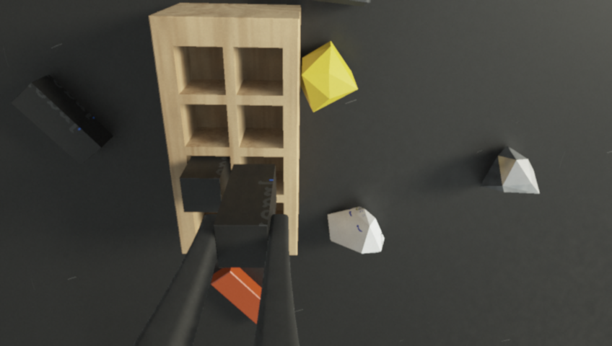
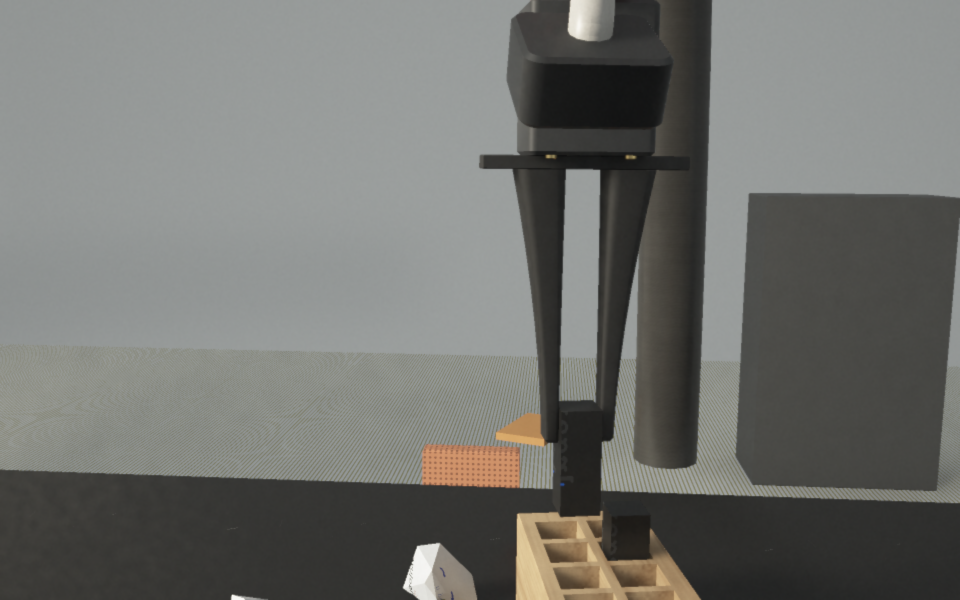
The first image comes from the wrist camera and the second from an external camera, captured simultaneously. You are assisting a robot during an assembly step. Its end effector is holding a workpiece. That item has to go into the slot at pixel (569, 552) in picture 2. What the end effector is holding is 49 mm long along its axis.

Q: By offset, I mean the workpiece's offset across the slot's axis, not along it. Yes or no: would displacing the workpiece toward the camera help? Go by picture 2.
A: No
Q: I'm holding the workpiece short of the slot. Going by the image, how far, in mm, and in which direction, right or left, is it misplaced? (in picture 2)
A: 2.5 mm, right
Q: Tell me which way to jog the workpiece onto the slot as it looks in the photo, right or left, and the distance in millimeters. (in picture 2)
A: Left, 2.5 millimeters
